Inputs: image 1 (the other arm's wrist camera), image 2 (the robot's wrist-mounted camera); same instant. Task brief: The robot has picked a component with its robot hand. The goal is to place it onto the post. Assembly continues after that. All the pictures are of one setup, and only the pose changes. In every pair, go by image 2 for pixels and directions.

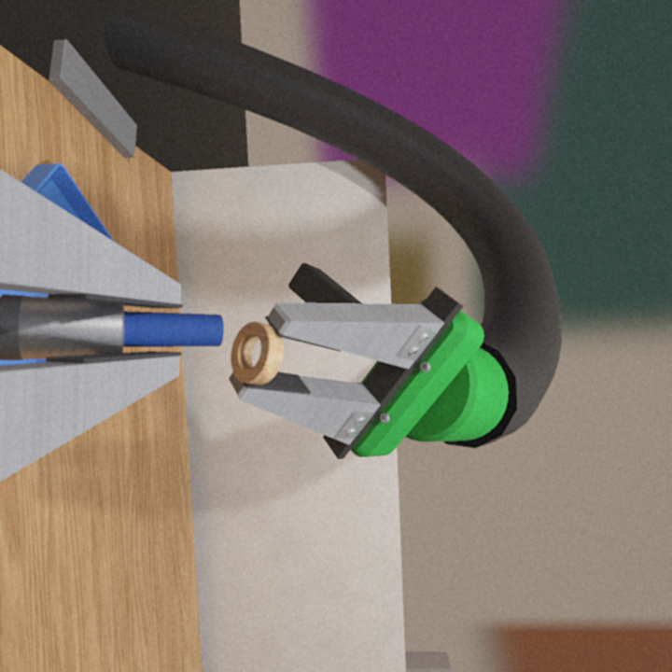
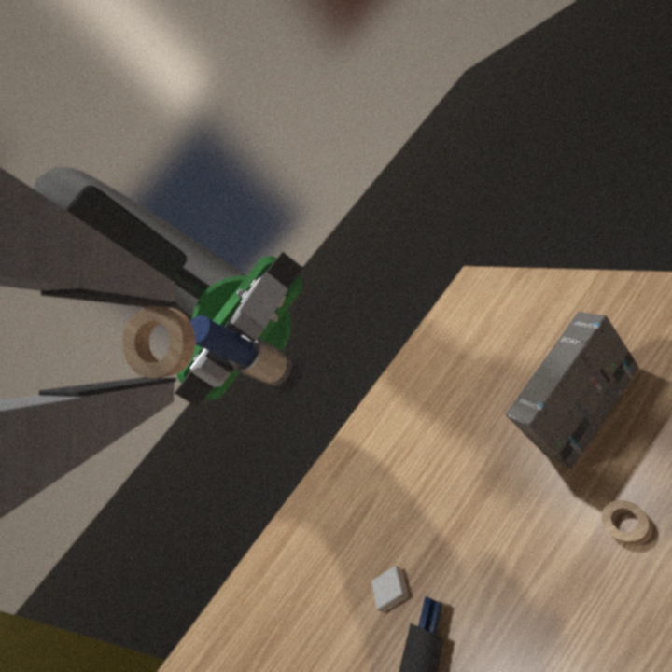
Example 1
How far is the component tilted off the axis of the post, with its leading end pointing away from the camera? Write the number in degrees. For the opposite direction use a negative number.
15

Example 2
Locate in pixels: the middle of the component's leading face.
(166, 341)

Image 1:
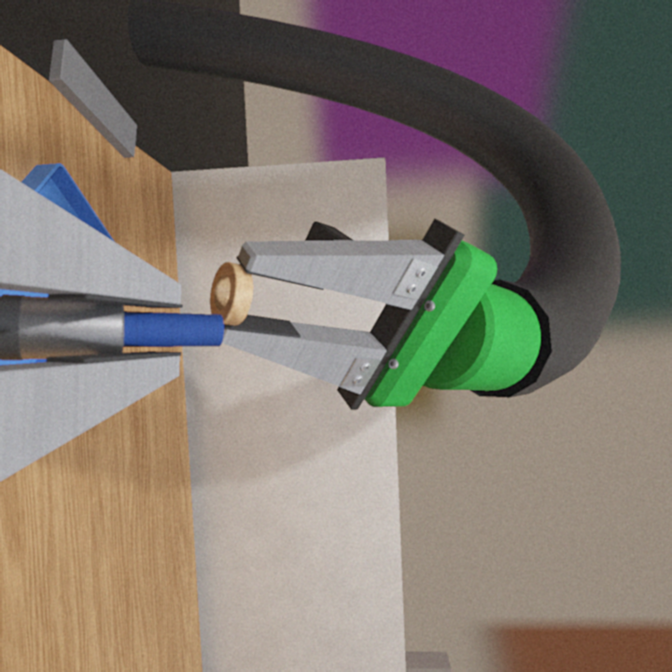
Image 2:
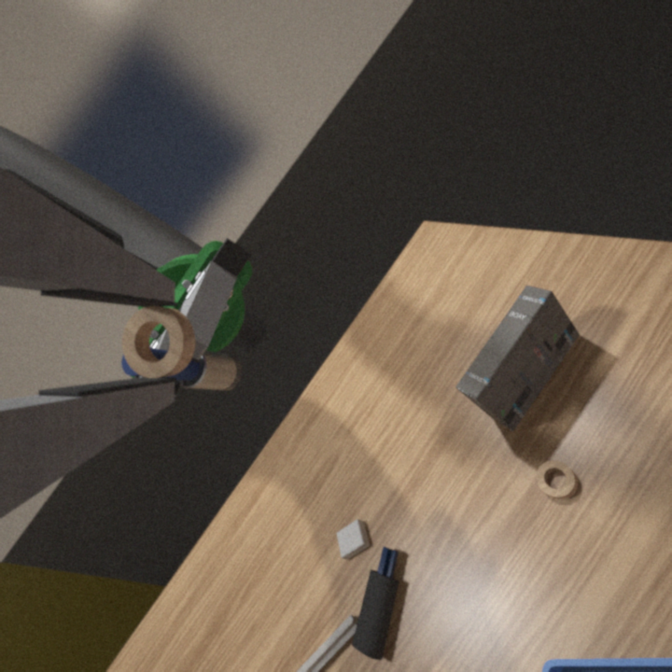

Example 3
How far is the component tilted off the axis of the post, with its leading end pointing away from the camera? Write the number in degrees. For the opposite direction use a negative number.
5

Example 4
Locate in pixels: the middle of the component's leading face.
(166, 341)

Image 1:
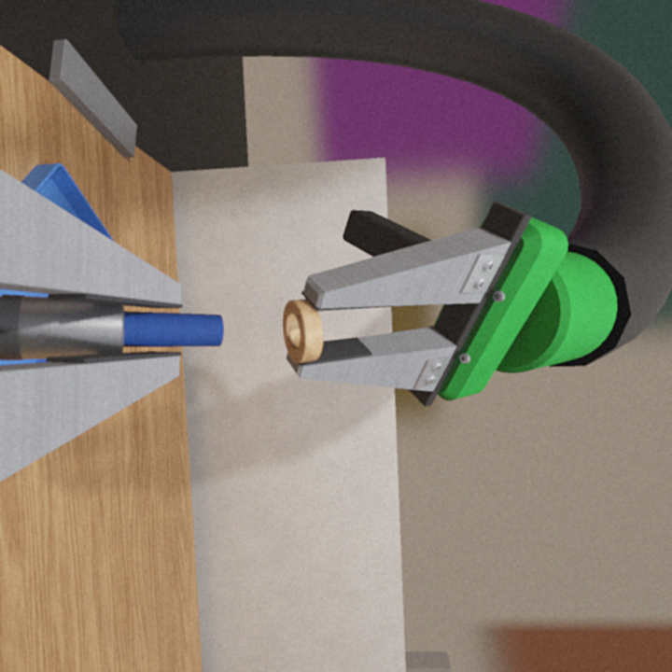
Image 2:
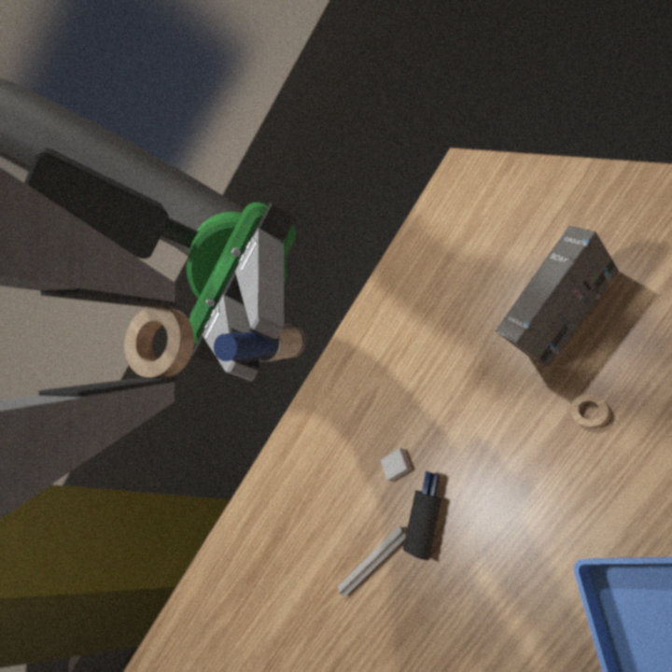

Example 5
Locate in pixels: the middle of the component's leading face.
(167, 343)

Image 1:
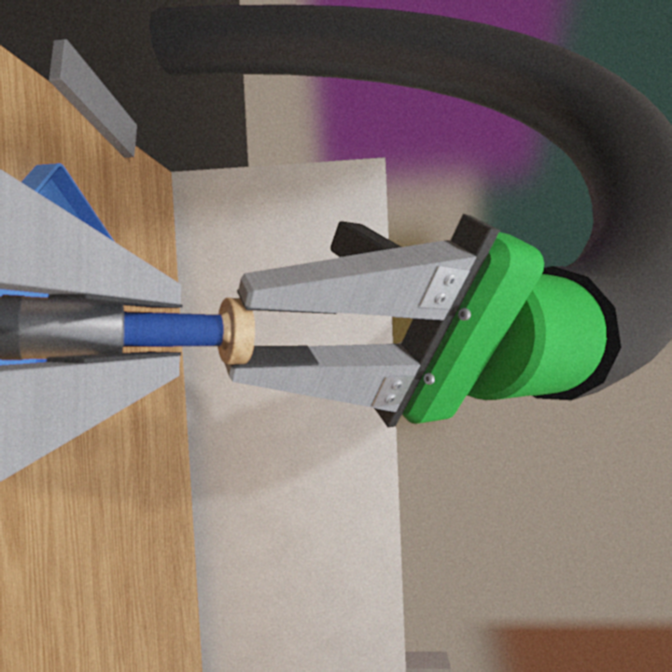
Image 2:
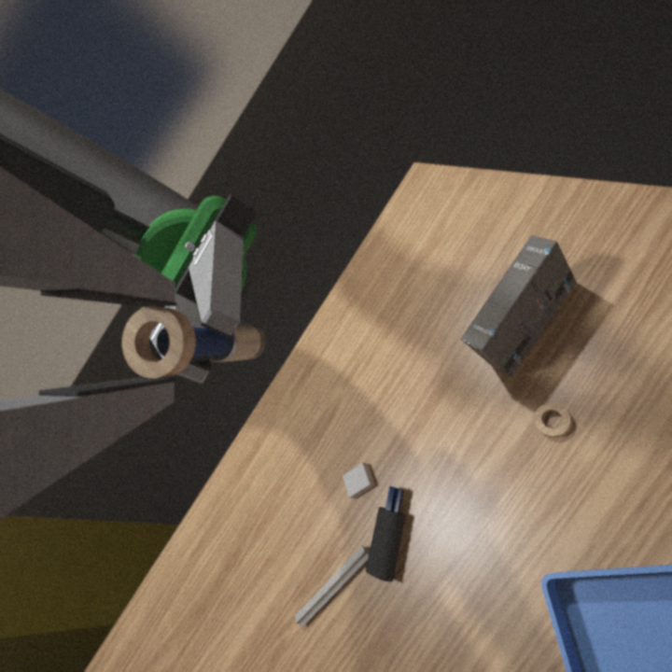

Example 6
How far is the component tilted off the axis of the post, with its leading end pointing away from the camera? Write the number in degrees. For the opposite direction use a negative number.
0

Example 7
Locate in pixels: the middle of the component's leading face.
(166, 341)

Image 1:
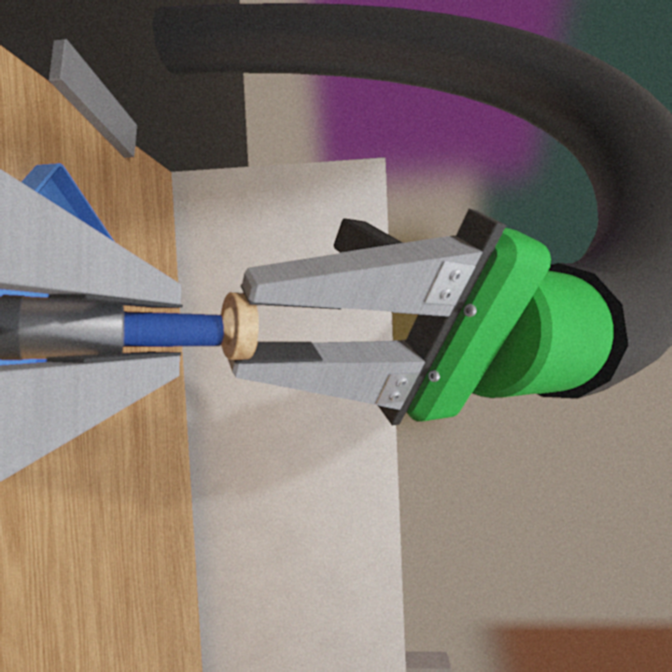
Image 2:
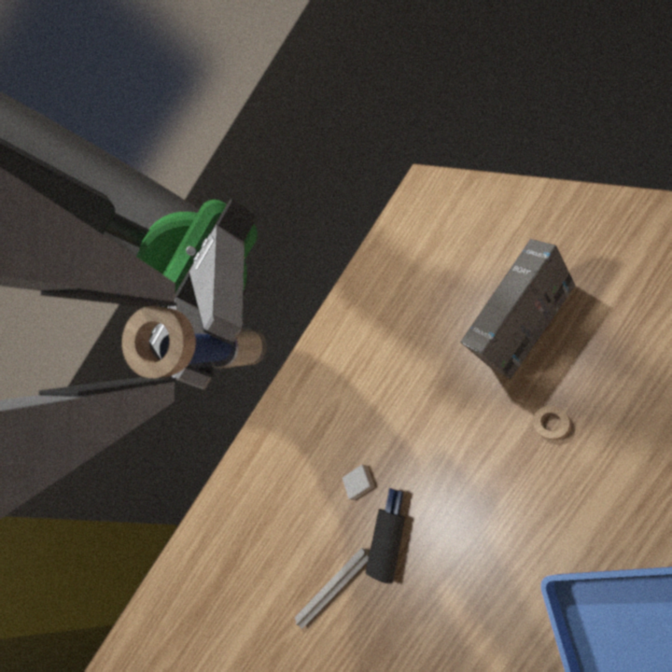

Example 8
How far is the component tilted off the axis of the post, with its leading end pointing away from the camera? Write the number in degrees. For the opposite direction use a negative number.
0

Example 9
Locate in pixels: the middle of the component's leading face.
(166, 341)
